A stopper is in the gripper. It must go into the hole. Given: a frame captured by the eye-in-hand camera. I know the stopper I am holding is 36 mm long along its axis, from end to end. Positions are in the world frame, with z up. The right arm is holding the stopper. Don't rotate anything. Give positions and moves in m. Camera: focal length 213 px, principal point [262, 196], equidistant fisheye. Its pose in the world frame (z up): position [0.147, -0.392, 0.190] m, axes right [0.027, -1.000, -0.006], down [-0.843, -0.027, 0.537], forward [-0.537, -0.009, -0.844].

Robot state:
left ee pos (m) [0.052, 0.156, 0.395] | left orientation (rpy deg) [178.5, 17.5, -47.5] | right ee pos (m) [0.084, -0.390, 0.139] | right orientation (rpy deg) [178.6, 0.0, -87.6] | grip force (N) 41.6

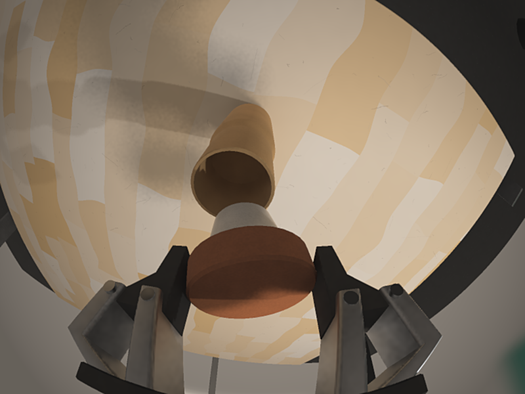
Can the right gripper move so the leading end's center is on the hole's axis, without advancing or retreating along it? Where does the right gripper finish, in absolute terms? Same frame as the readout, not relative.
[0.101, -0.385, 0.139]
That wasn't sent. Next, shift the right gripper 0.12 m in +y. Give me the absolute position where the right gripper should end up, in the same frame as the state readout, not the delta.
[0.084, -0.270, 0.139]
